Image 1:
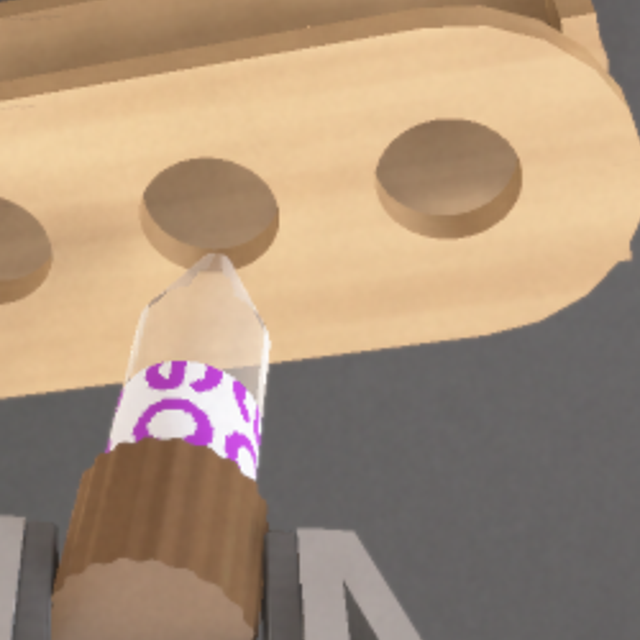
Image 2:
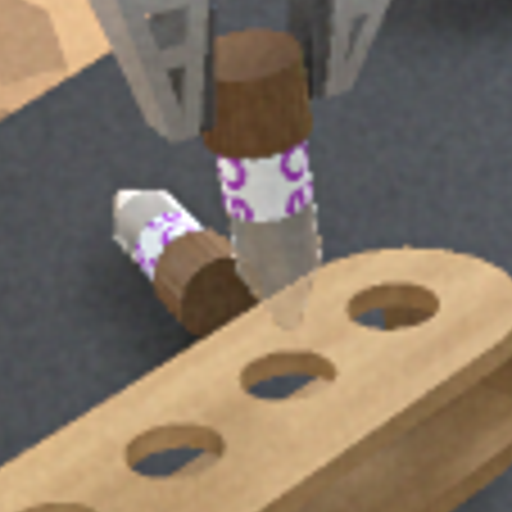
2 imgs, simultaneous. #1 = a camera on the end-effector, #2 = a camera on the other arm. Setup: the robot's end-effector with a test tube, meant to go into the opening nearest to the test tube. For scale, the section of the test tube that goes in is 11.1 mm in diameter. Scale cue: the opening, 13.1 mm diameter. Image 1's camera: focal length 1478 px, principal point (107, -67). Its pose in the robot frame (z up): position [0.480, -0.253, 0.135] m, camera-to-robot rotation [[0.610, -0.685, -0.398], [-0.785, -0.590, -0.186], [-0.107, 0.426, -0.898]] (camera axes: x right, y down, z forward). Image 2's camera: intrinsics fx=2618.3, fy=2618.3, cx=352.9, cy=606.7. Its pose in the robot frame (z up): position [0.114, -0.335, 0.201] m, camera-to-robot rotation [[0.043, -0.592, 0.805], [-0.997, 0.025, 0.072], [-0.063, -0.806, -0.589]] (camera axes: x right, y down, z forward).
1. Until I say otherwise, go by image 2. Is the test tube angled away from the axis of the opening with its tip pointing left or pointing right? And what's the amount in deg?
3.5 deg right

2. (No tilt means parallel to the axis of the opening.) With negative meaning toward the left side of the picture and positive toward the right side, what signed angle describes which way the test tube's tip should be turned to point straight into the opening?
-3.5°

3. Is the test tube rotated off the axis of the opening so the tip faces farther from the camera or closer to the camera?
farther

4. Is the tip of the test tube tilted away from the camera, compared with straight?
Yes

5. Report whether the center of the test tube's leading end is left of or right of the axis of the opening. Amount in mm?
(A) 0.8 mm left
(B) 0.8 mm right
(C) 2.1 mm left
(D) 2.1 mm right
B

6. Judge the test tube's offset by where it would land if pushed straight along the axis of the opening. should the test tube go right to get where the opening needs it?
no
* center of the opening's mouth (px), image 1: (209, 216)
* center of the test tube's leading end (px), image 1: (216, 265)
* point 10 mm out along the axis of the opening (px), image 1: (203, 284)
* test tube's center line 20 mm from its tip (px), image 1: (187, 426)
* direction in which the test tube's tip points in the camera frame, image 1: [0.18, -0.42, 0.89]
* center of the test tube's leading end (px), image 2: (289, 325)
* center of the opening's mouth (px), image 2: (287, 375)
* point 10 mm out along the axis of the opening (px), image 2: (281, 309)
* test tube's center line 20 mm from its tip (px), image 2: (267, 192)
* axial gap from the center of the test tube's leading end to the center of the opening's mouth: 7.3 mm
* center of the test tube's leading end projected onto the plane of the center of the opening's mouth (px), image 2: (293, 373)
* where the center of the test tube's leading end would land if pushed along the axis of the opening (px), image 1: (219, 216)

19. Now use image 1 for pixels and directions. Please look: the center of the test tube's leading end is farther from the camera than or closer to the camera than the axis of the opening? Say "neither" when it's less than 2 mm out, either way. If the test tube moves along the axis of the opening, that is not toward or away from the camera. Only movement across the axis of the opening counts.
neither
